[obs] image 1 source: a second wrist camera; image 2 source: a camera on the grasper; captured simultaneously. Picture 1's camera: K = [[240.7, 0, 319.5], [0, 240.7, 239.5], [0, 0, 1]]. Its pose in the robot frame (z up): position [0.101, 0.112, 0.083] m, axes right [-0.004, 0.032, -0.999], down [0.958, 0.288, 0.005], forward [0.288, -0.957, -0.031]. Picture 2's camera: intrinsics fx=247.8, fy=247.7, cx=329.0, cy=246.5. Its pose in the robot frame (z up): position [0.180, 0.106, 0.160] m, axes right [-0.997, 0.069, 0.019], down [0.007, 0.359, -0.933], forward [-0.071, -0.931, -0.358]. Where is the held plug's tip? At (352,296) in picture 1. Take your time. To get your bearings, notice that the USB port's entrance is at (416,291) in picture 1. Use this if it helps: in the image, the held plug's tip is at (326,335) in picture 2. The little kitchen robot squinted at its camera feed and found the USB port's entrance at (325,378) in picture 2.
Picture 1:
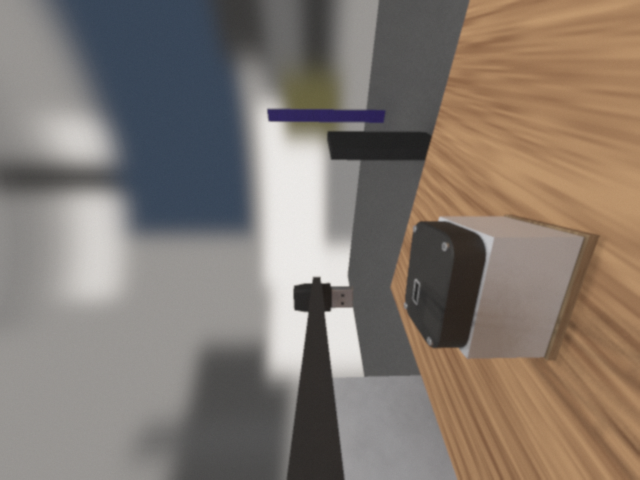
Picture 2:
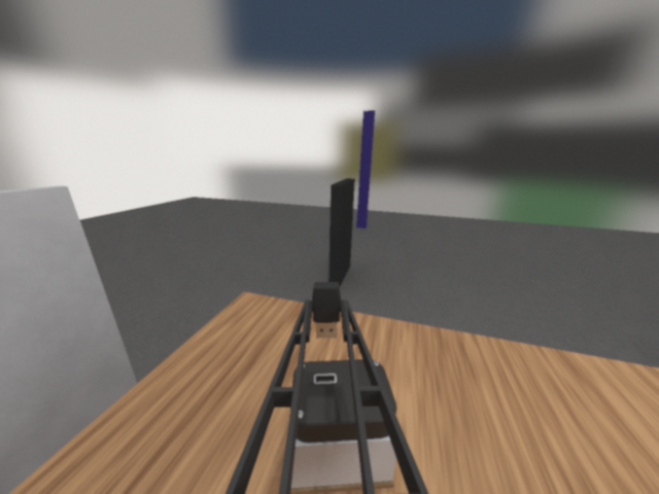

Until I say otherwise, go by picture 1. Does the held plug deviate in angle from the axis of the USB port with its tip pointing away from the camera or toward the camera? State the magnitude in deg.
Toward, 1°
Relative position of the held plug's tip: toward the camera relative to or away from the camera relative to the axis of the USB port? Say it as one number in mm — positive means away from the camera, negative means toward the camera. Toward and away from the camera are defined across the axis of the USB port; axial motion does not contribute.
-4.1
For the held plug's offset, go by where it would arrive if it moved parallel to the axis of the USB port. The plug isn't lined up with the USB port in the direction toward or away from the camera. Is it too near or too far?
Too near
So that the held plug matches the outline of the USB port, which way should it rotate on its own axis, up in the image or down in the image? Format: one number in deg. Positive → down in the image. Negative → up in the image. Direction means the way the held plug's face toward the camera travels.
-3
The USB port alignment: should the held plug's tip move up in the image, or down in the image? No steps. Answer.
Up
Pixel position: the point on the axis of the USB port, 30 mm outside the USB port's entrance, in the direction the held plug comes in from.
(365,292)
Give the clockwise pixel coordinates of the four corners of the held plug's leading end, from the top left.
(352,285), (353,289), (352,308), (351,303)
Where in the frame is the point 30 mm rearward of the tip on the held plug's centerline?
(299,297)
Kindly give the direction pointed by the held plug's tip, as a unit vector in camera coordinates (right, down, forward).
[1.00, -0.01, 0.01]
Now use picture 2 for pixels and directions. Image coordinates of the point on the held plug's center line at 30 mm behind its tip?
(326,290)
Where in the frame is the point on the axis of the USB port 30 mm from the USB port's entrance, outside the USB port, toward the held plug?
(325,342)
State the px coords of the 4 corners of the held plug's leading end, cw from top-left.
(316,333), (336,333), (337,338), (315,338)
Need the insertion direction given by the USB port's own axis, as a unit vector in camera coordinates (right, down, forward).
[-0.02, 0.93, 0.36]
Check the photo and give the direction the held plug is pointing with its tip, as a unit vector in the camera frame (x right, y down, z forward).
[0.00, 0.94, 0.34]
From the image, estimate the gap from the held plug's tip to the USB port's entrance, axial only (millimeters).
38.8 mm
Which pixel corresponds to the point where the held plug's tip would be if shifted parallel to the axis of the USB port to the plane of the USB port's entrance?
(325,385)
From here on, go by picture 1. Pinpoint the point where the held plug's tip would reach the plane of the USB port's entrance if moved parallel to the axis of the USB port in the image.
(419,296)
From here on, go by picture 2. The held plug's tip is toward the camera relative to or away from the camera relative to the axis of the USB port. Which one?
Toward
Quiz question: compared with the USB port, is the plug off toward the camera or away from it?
Toward it
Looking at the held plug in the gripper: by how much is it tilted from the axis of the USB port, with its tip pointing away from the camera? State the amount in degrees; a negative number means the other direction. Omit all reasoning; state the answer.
-1
